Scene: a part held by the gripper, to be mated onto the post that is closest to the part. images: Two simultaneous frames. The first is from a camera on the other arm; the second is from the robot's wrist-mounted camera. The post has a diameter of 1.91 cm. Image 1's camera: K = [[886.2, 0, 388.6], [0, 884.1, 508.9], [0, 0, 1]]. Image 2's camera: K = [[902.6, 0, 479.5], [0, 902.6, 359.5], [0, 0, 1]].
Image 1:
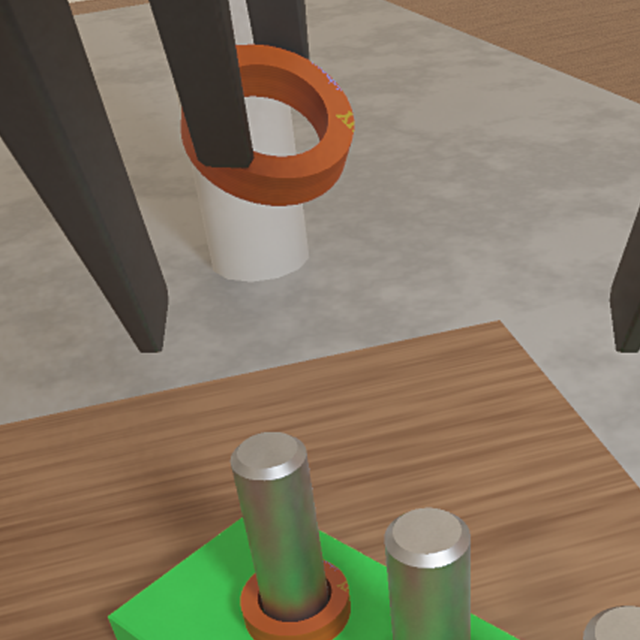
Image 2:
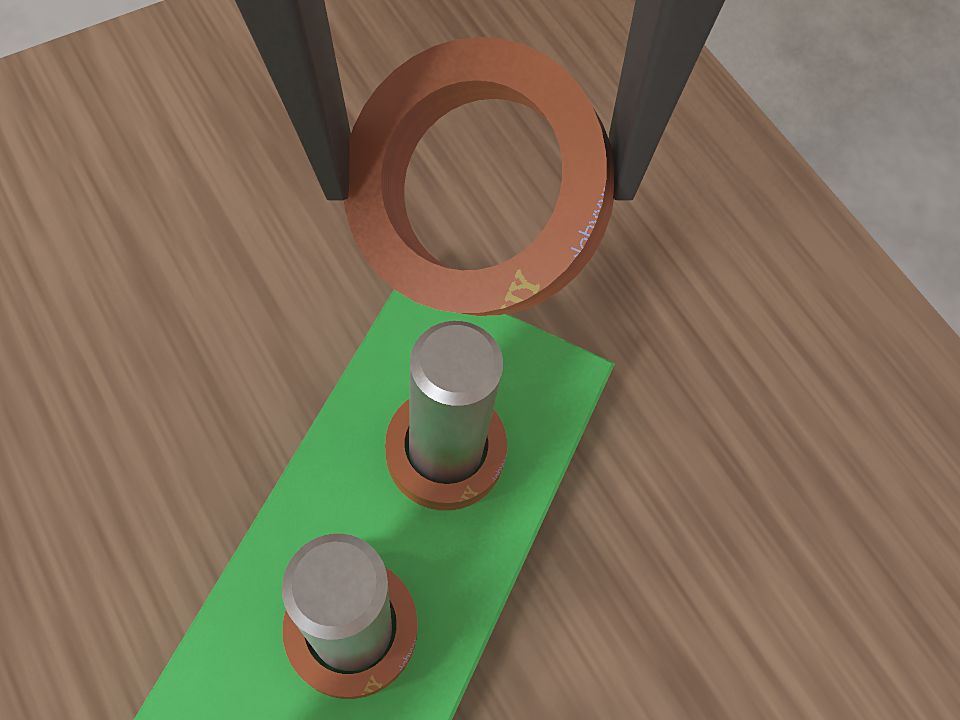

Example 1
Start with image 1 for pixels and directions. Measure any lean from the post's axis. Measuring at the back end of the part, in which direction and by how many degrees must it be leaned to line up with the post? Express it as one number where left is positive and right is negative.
+13°
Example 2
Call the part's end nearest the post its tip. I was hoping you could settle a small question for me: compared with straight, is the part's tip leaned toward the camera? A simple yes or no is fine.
No
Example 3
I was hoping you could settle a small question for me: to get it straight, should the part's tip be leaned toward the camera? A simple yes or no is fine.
Yes
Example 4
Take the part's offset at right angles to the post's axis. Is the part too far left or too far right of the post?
right
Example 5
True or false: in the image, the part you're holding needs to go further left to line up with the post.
True
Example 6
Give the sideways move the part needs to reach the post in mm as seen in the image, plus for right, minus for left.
-10.5 mm
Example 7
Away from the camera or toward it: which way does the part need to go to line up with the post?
away
